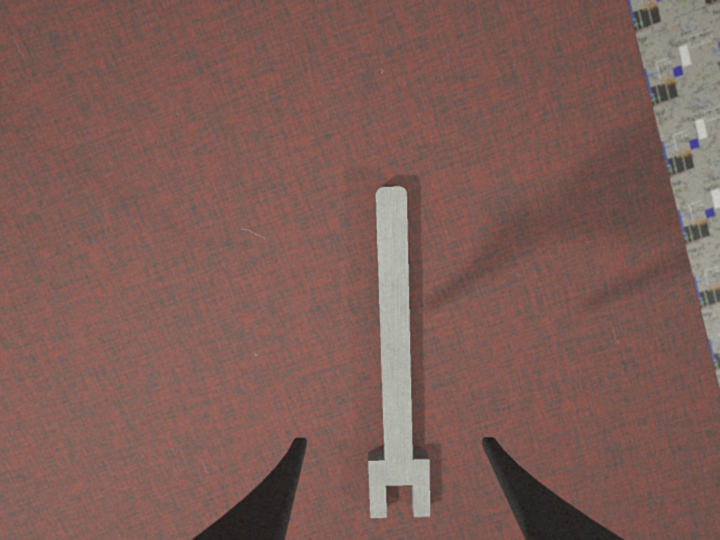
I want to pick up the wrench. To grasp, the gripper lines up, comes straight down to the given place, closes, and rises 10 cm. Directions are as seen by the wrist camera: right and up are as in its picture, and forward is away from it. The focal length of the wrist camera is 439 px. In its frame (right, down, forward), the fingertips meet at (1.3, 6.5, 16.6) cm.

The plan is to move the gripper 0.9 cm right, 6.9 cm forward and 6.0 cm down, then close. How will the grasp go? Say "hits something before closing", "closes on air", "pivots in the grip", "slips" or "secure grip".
secure grip

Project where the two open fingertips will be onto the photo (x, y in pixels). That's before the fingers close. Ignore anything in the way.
(339, 504) and (463, 504)

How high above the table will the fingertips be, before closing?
0.5 cm
